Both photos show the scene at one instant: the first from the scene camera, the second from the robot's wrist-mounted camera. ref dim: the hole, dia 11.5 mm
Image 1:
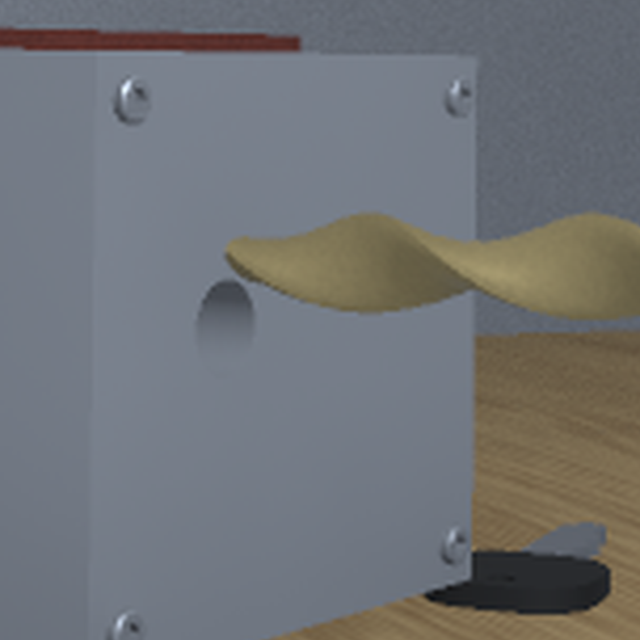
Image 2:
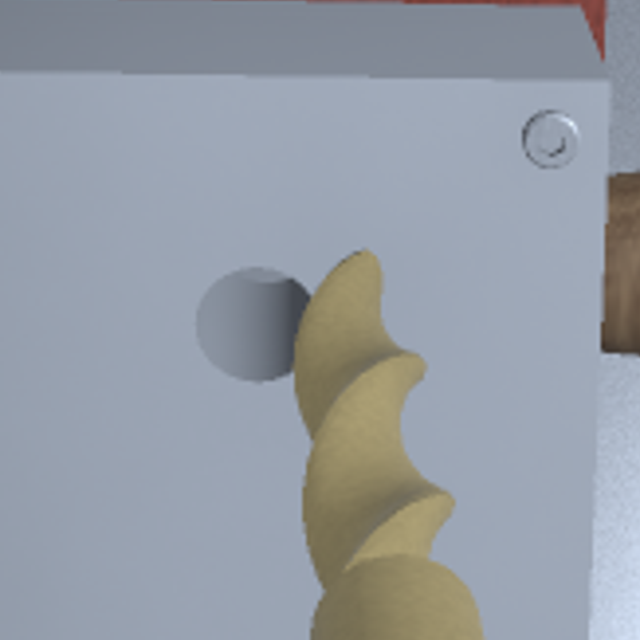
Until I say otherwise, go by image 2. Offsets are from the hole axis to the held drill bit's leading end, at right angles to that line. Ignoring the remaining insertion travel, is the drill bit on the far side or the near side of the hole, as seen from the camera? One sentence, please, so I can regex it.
It is on the near side.
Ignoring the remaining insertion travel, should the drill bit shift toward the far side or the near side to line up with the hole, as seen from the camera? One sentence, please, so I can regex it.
It should shift toward the far side.
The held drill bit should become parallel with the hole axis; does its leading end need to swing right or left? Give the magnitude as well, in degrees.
2° right
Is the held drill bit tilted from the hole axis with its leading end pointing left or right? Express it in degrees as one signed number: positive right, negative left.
-2
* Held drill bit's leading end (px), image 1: [254, 260]
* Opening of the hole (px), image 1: [225, 328]
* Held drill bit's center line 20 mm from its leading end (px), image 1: [399, 262]
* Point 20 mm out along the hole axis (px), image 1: [366, 341]
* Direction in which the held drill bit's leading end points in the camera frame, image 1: [-0.80, 0.05, 0.60]
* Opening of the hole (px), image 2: [257, 325]
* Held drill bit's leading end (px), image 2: [351, 306]
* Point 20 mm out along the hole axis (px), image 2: [250, 404]
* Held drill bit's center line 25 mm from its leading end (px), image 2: [365, 409]
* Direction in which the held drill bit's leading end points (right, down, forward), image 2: [-0.19, -0.33, 0.93]
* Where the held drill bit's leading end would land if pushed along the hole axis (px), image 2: [351, 279]
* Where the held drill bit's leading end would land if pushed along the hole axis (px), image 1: [202, 256]
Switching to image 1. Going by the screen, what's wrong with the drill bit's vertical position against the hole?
It's high
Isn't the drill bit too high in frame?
Yes
